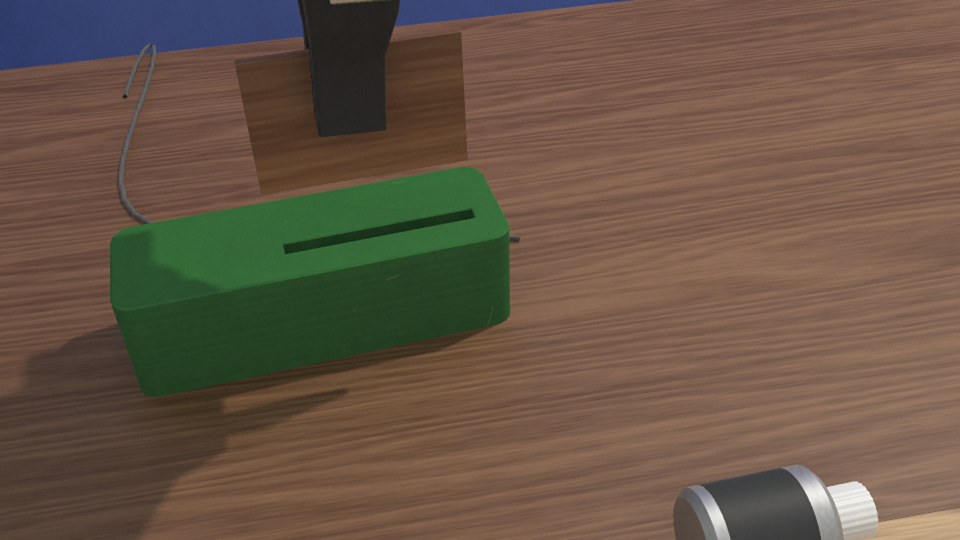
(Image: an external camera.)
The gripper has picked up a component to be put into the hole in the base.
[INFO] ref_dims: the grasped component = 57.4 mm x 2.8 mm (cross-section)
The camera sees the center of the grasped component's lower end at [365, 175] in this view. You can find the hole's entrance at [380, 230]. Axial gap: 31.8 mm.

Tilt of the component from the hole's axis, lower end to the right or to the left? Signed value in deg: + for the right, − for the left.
0
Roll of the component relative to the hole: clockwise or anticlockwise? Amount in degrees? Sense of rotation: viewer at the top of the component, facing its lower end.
clockwise, 1°
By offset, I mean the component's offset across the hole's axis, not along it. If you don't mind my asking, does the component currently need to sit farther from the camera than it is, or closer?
farther
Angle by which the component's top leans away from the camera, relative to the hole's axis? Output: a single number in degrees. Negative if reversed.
1
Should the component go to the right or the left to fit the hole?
It should go to the right.
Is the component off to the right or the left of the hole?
It's off to the left.
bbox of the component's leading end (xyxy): [260, 155, 467, 195]
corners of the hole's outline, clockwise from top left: [282, 243], [471, 208], [475, 217], [284, 253]
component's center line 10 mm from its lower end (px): [361, 143]
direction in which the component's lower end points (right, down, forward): [0.04, 0.79, 0.61]
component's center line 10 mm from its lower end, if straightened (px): [361, 144]
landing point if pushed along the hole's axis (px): [376, 264]
